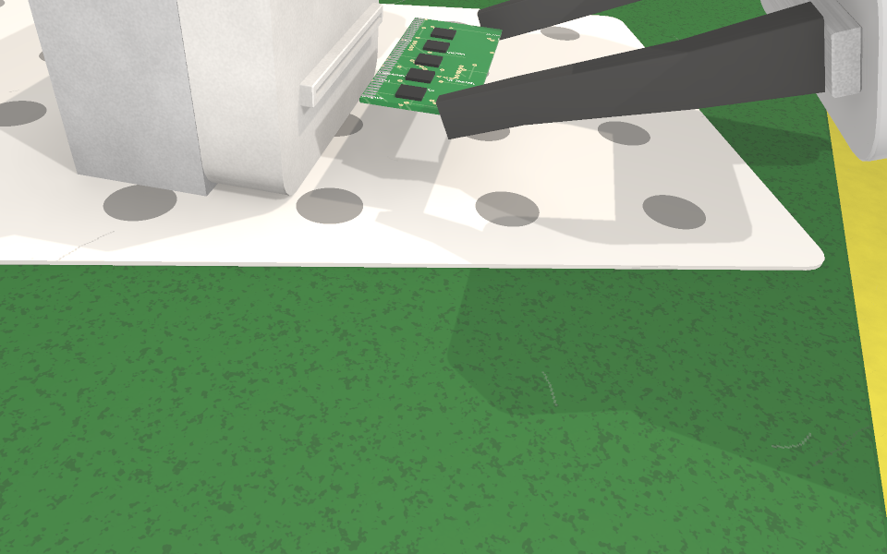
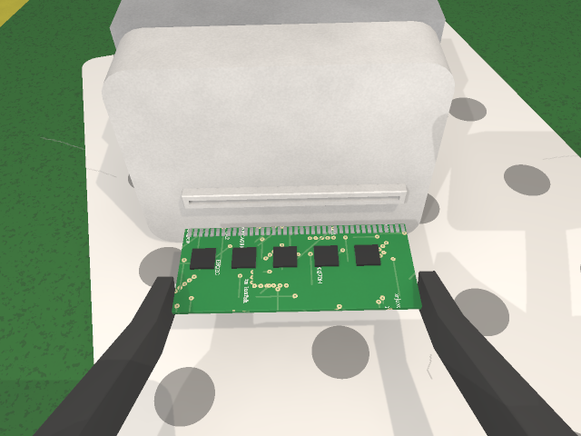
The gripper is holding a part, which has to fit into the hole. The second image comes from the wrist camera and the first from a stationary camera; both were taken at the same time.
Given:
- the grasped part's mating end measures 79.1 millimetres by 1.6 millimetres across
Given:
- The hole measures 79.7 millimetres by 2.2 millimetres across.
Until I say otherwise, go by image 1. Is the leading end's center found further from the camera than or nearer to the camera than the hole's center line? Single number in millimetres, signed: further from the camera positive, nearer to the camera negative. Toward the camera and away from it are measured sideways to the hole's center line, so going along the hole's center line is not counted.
-0.1
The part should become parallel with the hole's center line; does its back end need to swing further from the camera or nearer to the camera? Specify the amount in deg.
0°
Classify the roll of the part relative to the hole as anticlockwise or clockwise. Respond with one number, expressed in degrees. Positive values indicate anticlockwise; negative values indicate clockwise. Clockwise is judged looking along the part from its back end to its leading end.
0
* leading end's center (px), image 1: [390, 54]
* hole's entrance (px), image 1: [353, 49]
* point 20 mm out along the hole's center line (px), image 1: [409, 57]
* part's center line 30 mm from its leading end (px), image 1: [476, 67]
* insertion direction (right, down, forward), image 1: [-0.98, -0.17, 0.09]
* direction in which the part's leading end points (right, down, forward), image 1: [-0.98, -0.17, 0.09]
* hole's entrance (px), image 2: [294, 200]
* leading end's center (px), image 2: [294, 227]
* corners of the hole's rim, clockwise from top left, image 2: [191, 200], [396, 196], [396, 200], [192, 204]
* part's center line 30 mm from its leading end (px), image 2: [296, 298]
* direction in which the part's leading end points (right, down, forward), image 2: [-0.01, -0.75, 0.66]
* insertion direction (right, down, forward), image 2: [-0.01, -0.75, 0.66]
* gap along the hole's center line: 13.4 mm
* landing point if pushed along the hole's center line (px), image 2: [294, 200]
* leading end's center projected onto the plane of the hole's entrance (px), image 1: [353, 48]
